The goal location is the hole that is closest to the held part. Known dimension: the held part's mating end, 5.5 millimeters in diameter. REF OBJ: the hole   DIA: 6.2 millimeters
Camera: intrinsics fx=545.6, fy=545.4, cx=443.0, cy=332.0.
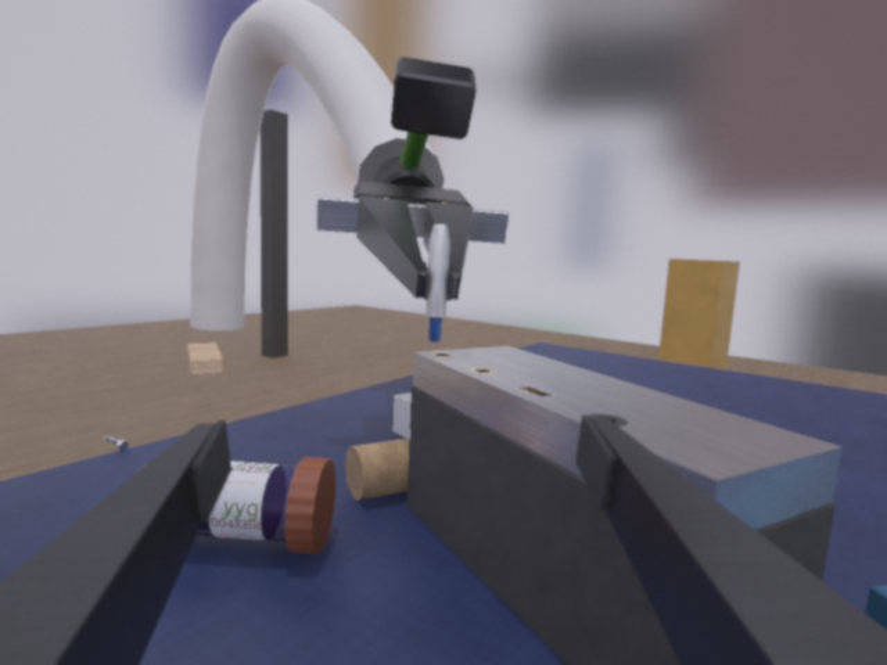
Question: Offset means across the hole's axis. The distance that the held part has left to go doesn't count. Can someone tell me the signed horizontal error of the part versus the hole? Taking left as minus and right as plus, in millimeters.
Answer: -4 mm
